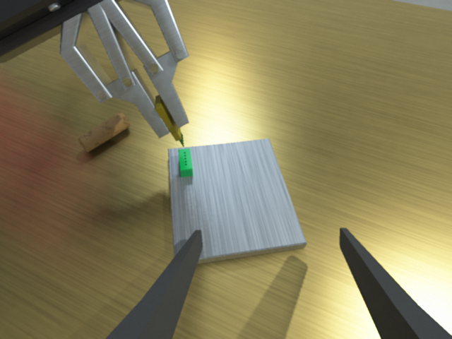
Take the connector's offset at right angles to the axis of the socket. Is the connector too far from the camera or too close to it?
Too far from the camera, by 6.5 mm.

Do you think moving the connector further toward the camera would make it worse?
No

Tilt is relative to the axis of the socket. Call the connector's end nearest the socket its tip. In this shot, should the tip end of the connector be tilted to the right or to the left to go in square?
It should be tilted to the left.

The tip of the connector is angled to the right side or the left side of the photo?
It is angled to the right side.

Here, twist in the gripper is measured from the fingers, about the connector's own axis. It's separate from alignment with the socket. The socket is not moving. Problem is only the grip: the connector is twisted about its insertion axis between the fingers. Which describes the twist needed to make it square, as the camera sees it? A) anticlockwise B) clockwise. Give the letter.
A

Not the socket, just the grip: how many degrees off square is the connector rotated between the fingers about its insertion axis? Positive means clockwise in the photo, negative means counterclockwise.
10°

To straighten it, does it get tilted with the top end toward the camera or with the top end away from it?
Top toward

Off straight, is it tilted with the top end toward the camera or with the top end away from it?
Top away
